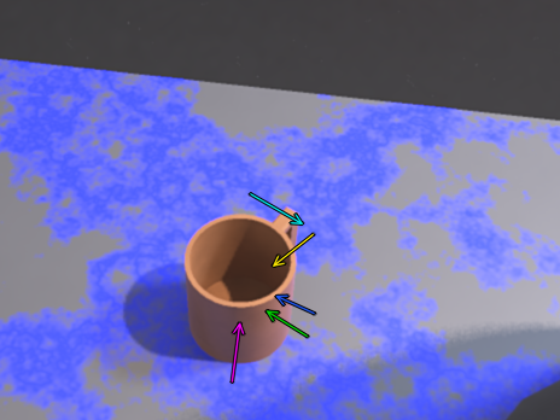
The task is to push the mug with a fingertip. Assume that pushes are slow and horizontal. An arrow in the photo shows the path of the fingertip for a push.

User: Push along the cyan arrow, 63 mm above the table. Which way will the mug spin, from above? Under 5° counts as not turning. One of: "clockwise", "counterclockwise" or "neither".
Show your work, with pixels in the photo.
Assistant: The push goes from [250, 194] to [301, 223].
In the photo, it goes mostly right.
The center of mass is at [244, 289]. Projected to the push's height, it's at [245, 269].
The push's line passes above the center of mass.
Pushing right, above the center of mass, turns it clockwise.
Answer: clockwise
